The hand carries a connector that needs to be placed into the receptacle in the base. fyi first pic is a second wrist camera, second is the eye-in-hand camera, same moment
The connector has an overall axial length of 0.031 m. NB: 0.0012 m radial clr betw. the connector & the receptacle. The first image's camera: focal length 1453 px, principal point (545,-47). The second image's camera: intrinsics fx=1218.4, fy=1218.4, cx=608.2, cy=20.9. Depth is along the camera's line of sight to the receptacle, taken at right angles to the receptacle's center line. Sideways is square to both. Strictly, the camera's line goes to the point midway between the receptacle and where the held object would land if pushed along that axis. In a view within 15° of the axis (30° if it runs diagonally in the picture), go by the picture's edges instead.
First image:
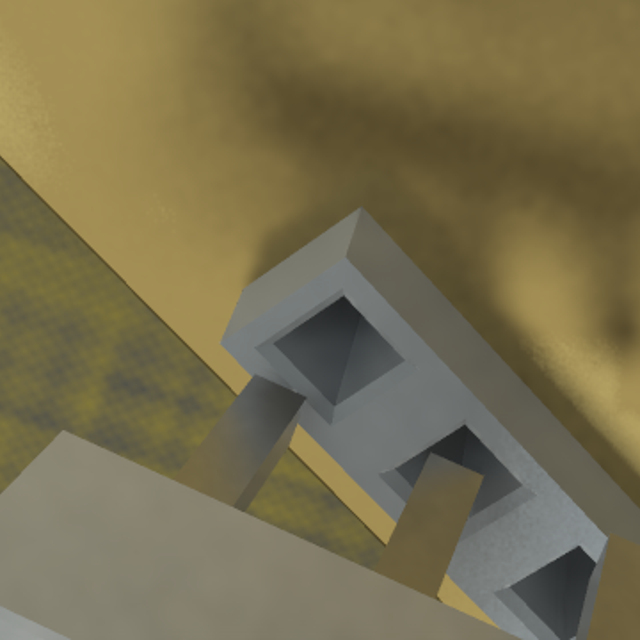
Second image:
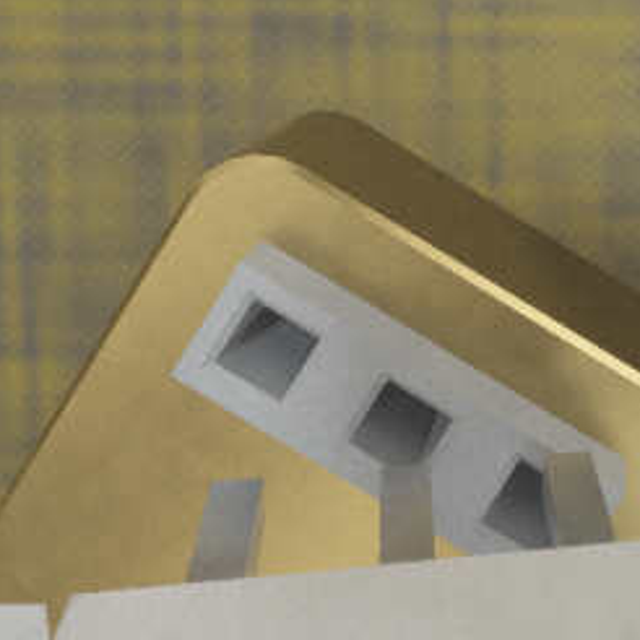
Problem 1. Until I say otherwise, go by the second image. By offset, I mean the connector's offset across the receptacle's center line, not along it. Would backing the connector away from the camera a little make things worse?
Yes
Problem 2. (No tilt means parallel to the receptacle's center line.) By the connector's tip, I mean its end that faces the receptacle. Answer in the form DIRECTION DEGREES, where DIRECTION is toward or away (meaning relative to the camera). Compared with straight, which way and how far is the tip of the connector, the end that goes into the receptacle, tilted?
toward 2
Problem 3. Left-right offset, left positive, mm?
-1.9 mm
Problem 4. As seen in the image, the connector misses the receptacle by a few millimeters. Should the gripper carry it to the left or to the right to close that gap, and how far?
To the left, 1.9 mm
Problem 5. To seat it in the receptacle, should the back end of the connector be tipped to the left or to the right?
left
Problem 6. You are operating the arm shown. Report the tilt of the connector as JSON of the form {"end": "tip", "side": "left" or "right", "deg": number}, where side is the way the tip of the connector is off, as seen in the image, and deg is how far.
{"end": "tip", "side": "left", "deg": 11}
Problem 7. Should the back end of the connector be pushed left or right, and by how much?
Left, 11°
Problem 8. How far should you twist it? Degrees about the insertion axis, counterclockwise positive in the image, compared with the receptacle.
-32
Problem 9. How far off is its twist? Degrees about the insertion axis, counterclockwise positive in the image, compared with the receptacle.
+32
